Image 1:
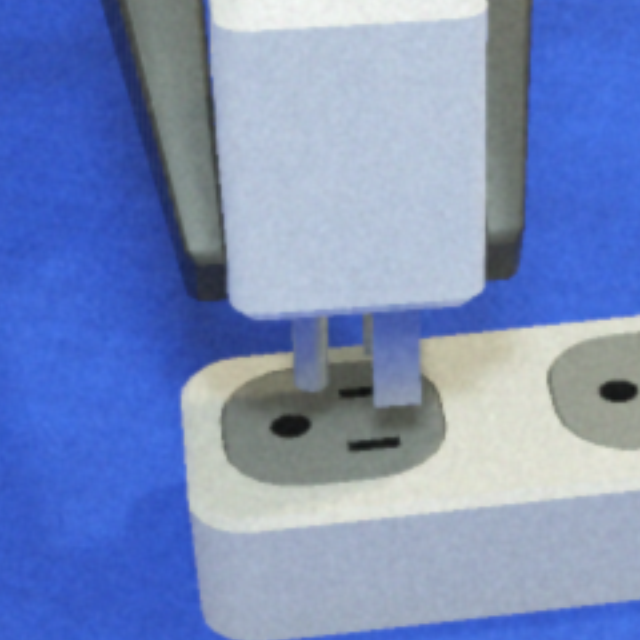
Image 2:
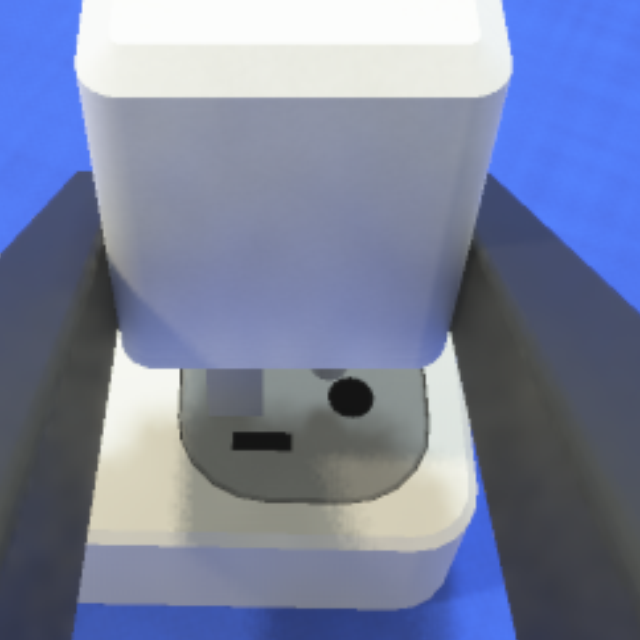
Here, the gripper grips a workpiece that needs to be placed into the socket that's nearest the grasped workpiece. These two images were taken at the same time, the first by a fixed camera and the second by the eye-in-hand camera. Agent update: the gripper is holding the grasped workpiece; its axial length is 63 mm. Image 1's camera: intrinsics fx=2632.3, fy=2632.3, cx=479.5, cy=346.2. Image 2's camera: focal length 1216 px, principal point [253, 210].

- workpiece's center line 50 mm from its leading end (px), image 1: [346, 55]
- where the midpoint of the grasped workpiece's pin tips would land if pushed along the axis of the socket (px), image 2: [276, 392]
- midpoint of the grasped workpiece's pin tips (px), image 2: [279, 365]
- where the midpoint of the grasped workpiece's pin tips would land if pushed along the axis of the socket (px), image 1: [357, 420]

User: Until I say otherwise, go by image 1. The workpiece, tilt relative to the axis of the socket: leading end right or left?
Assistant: left
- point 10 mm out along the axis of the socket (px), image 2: [309, 354]
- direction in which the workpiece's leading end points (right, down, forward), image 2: [0.00, 0.61, 0.79]
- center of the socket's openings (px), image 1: [332, 421]
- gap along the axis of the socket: 6.7 mm
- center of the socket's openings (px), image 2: [303, 396]

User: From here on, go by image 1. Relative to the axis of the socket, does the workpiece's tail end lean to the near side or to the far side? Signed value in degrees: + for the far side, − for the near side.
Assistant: 1
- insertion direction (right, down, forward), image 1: [0.03, 0.83, 0.56]
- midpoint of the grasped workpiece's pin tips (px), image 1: [354, 381]
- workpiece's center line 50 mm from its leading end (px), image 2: [288, 76]

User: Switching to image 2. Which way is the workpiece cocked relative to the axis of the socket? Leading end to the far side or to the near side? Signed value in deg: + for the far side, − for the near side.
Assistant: 1

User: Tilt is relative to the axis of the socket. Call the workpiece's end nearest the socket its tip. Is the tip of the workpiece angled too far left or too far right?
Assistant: Too far right

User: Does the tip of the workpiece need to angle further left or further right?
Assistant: Further left
